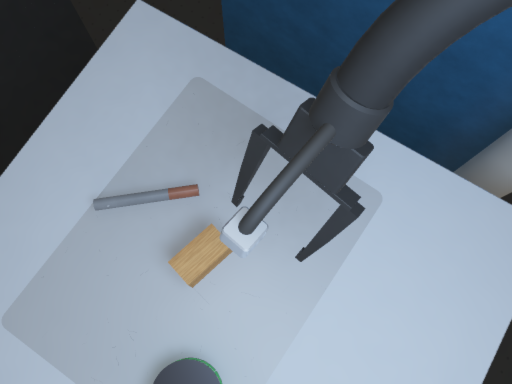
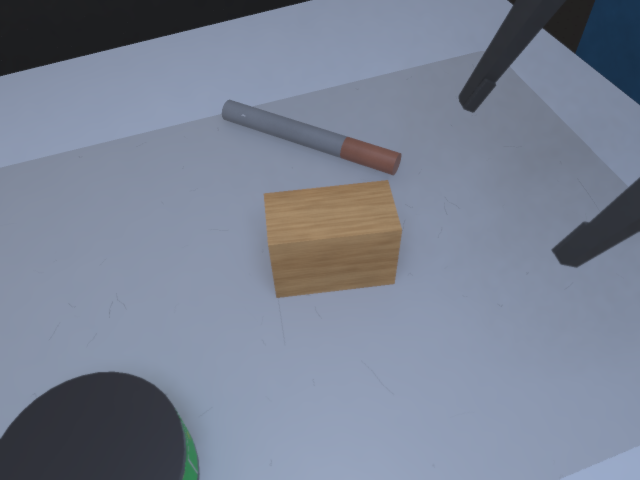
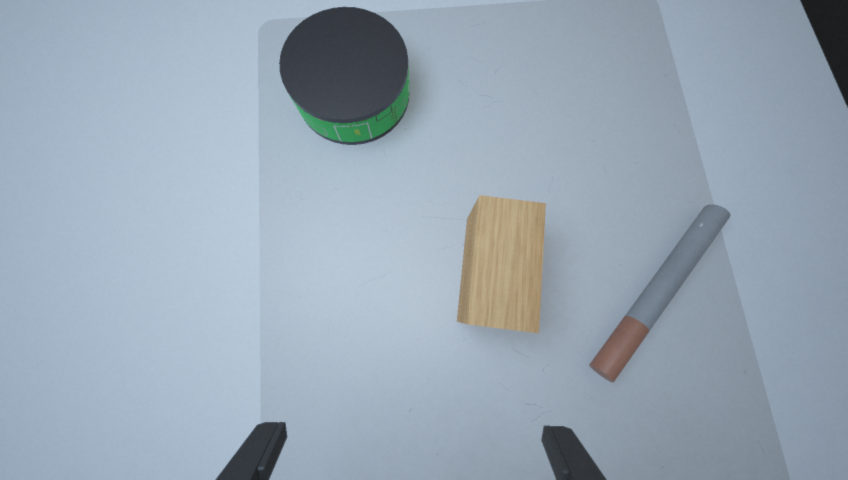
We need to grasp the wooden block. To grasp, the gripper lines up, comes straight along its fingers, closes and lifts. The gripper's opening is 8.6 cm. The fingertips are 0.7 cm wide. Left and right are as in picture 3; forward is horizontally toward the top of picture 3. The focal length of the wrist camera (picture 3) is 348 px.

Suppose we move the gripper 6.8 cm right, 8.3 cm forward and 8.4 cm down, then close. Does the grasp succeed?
Yes.

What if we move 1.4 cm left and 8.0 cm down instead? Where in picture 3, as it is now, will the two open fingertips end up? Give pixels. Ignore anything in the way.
(314, 381) and (467, 383)

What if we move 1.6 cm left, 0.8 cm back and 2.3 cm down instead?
(266, 432) and (484, 434)

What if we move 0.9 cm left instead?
(258, 428) and (514, 432)

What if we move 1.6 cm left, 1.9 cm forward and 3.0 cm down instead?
(277, 357) and (477, 360)

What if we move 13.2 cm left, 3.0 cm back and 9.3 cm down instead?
(111, 432) and (262, 434)

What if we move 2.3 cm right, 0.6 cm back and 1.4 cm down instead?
(362, 434) and (591, 437)

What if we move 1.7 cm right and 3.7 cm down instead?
(356, 400) and (550, 403)

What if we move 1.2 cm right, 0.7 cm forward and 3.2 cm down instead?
(343, 386) and (541, 389)
